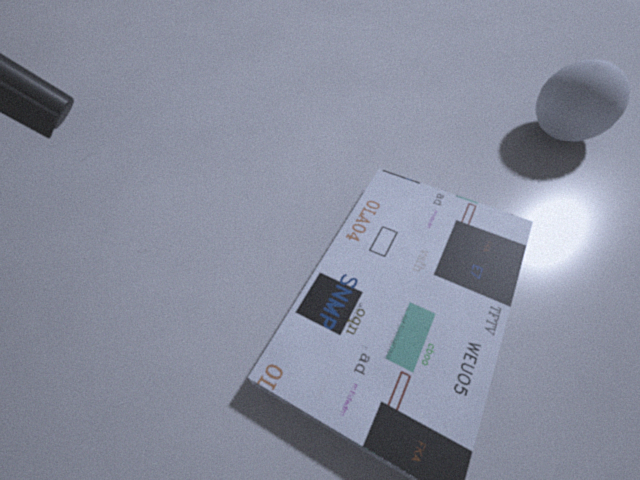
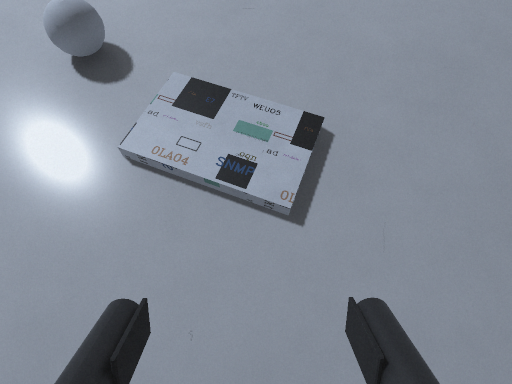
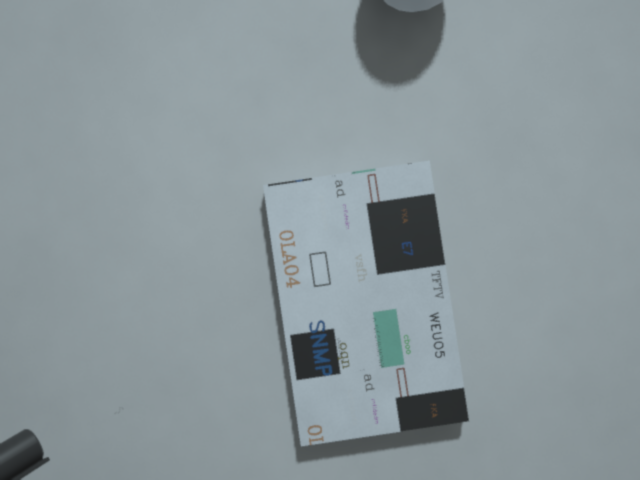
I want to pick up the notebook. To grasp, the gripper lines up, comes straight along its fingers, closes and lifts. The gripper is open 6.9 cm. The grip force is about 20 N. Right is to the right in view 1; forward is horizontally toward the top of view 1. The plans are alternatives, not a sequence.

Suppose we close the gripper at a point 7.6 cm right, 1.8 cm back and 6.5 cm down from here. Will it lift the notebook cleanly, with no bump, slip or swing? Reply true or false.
false

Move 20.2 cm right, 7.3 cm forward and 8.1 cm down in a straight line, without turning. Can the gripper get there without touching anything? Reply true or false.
false
